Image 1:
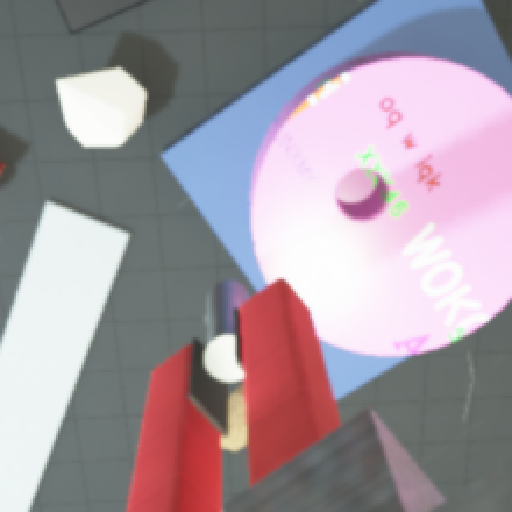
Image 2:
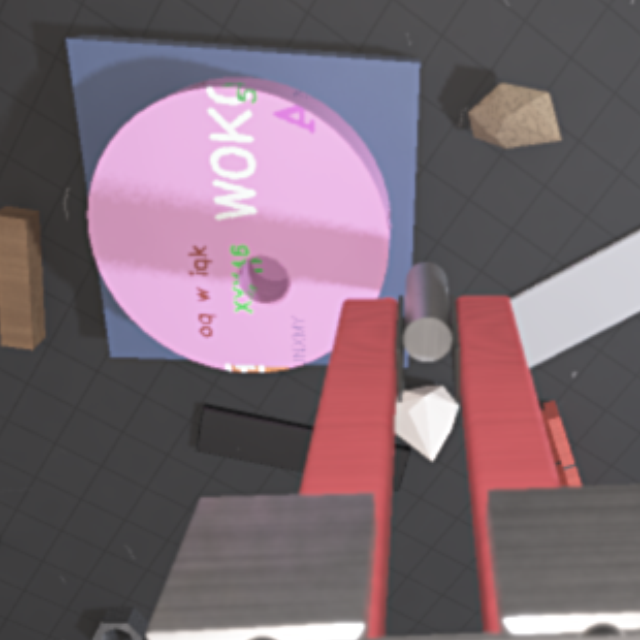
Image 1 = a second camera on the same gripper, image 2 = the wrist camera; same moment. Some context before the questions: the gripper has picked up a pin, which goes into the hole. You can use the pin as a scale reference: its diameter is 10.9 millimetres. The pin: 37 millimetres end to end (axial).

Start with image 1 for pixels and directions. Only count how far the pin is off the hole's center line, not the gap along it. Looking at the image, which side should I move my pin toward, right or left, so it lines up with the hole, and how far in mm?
Right, 40.2 mm
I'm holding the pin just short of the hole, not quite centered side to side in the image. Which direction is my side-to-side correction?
Rightward.
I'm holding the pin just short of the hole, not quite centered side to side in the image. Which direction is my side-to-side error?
Leftward.
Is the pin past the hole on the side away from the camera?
Yes
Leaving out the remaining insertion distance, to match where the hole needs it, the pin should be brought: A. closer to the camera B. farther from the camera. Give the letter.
A
